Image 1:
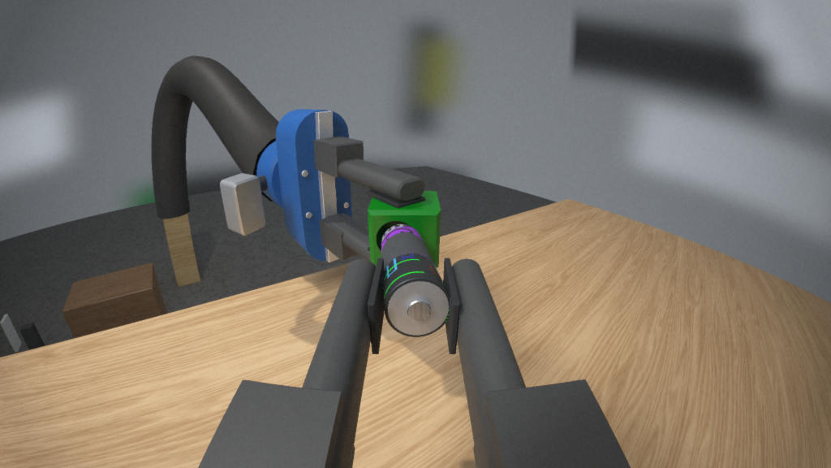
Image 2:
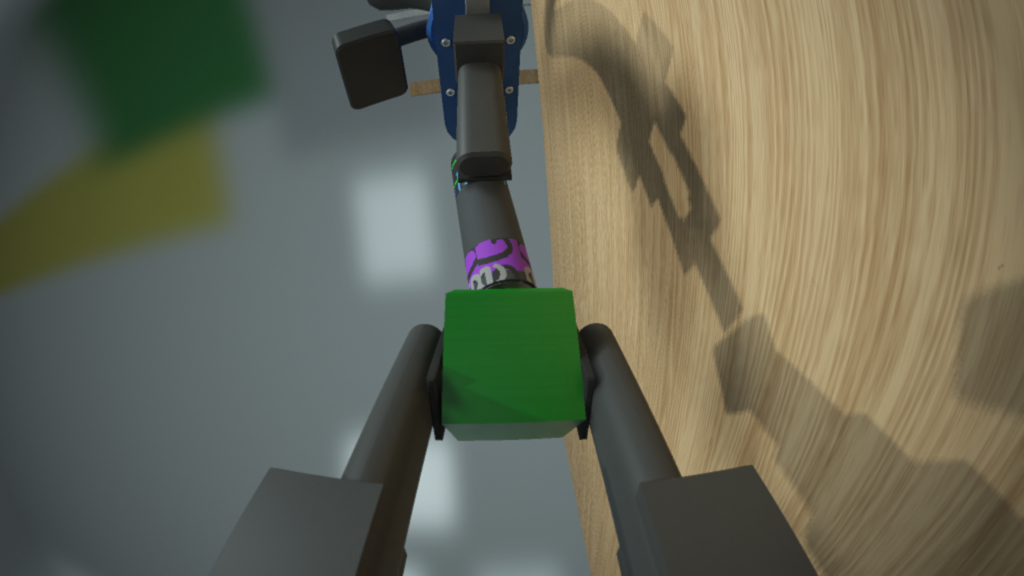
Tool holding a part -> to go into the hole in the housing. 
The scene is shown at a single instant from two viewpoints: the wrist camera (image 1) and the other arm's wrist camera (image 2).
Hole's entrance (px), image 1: (396, 239)
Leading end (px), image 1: (401, 244)
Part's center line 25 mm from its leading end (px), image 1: (405, 260)
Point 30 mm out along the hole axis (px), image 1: (393, 268)
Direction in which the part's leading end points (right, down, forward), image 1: [-0.11, -0.26, 0.96]
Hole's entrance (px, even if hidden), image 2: (504, 308)
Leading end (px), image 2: (505, 299)
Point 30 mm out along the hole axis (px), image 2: (502, 227)
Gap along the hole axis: 4 mm
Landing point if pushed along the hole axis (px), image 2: (505, 312)
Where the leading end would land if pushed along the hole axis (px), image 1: (402, 240)
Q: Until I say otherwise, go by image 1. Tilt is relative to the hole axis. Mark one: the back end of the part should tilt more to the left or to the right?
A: left
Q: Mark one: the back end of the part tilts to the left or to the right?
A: right
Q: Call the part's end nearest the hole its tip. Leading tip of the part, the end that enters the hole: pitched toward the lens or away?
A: Away
